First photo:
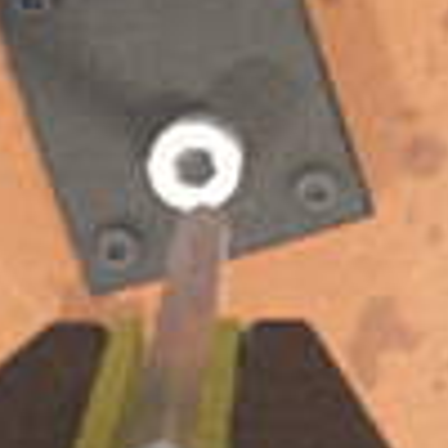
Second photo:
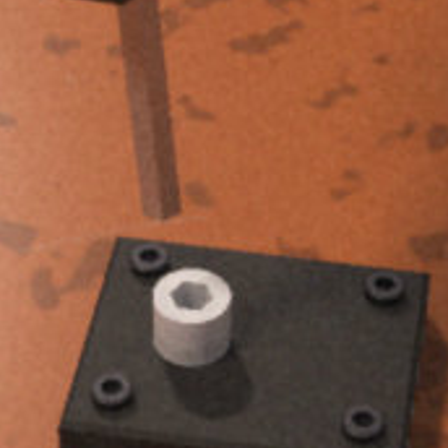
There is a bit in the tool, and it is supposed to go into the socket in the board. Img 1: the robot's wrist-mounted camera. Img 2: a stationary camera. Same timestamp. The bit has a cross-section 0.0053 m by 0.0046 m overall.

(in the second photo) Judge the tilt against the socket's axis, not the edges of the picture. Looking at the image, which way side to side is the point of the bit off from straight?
Right
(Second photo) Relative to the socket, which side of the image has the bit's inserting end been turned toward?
Right
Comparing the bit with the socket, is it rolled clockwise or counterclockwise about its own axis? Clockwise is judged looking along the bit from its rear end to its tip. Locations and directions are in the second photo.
Clockwise
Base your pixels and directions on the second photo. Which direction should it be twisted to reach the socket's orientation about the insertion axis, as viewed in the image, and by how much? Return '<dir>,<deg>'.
counterclockwise,15.6
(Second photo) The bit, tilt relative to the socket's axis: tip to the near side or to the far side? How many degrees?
Near side, 0.7°
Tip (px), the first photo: (203, 224)
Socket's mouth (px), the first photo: (194, 167)
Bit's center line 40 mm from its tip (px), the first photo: (176, 396)
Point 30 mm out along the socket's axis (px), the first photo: (165, 234)
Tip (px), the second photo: (162, 209)
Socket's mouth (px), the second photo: (191, 295)
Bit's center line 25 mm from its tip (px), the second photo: (141, 39)
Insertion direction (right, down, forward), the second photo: [0.00, 0.79, 0.61]
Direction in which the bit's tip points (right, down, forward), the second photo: [0.08, 0.79, 0.60]
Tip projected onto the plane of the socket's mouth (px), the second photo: (163, 299)
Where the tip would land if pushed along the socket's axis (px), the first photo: (214, 192)
